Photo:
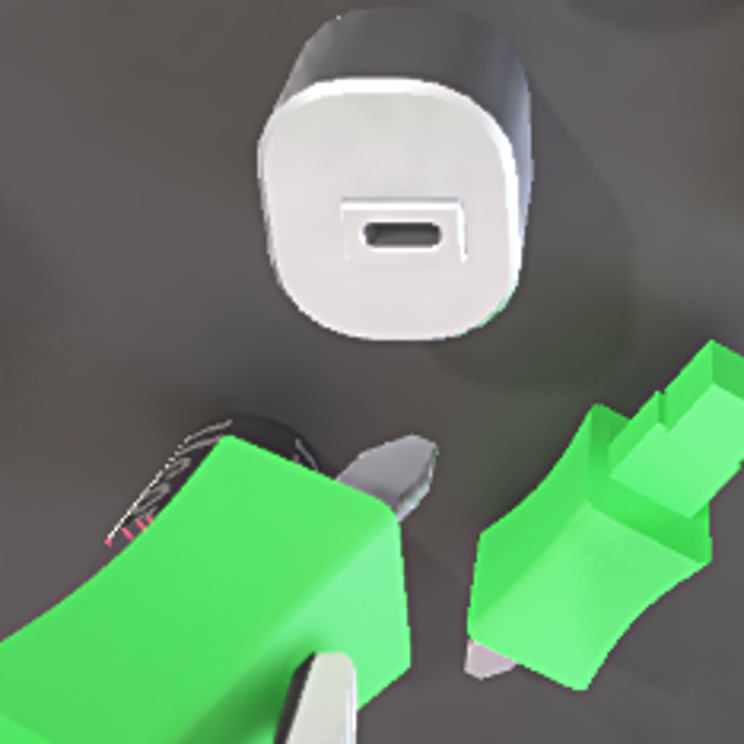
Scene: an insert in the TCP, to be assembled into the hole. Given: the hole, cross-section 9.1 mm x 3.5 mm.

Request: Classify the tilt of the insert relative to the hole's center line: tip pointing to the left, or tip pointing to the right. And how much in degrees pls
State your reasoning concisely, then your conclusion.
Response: Tip at (424, 442)
30 mm back along its center line: (201, 668)
If it were straight, that would be at (368, 712)
The difference has a component of 174.4 px to the left
At about 12.64 px/mm, that's 174.4 / 12.64 = 13.8 mm
Its back end leans asin(13.8 / 30) = 27° that way, so its tip points to the right
Answer: 27° right

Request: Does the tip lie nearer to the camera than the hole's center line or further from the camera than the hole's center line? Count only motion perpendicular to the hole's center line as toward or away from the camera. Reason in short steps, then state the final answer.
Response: Tip at (424, 442), hole at (402, 236)
Gap along the axis ≈ 28.7 mm
Pushed straight in, it lands at (460, 266)
Its miss has a component of 17.0 px further from the camera
Scale that way ≈ 7.13 px/mm
Offset = 17.0 / 7.13 = 2.4 mm
Answer: Further
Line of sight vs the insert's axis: 54°
